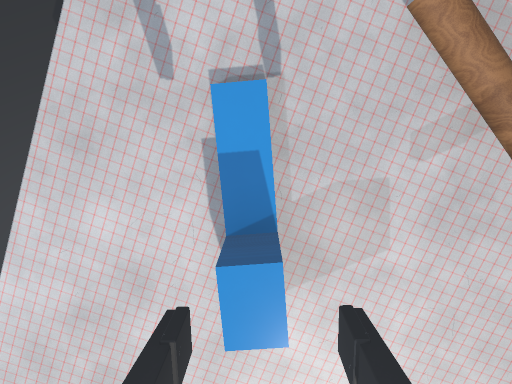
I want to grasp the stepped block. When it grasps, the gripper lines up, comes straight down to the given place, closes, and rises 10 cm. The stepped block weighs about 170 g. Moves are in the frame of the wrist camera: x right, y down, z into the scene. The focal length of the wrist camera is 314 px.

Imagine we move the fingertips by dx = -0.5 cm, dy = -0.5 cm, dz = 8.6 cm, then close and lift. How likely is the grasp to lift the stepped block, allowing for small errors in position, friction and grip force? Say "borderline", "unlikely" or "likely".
likely

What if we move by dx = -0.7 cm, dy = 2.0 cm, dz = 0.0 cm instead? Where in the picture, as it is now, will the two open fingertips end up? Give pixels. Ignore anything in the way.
[174, 376] and [320, 376]

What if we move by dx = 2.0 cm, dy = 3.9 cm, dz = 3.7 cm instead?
[242, 372] and [357, 371]

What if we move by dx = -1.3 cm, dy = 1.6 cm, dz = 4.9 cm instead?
[186, 320] and [293, 319]

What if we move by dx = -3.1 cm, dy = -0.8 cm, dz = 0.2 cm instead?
[120, 308] and [264, 307]

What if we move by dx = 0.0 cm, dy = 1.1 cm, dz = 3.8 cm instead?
[205, 319] and [319, 318]

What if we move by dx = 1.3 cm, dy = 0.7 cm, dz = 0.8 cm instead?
[224, 337] and [363, 336]
